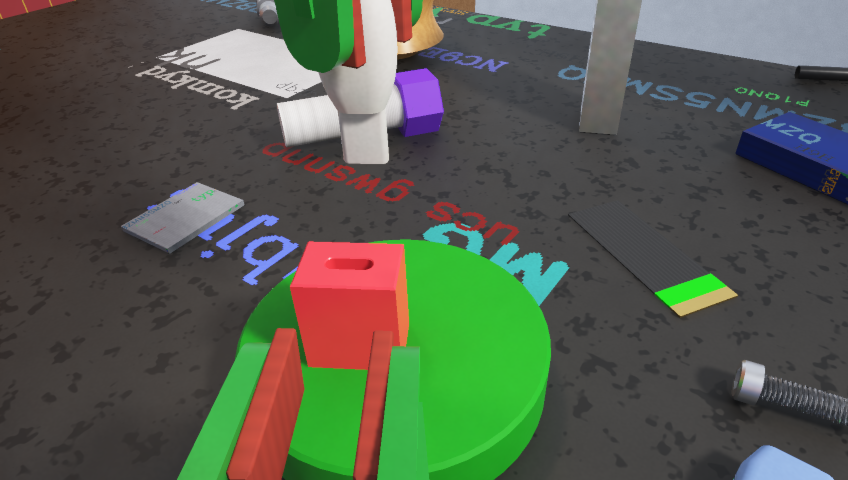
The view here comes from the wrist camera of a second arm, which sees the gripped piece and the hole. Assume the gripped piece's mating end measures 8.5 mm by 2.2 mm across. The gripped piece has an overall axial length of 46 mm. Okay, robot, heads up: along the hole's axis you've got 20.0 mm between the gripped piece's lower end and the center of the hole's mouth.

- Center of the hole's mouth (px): x=348, y=263
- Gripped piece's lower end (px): x=366, y=161
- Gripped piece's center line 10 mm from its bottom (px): x=361, y=110
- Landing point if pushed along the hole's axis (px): x=375, y=245
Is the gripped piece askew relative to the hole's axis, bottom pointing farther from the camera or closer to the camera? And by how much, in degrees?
0 deg
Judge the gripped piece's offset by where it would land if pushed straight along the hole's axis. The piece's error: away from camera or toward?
Away from the camera.
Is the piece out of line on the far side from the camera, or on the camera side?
On the far side from the camera, 4.6 mm.
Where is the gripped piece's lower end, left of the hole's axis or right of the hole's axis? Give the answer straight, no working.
Right
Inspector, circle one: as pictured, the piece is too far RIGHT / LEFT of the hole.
Right
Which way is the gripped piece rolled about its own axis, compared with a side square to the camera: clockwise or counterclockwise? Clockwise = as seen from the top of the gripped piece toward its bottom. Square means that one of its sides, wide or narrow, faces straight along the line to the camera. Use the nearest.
Clockwise
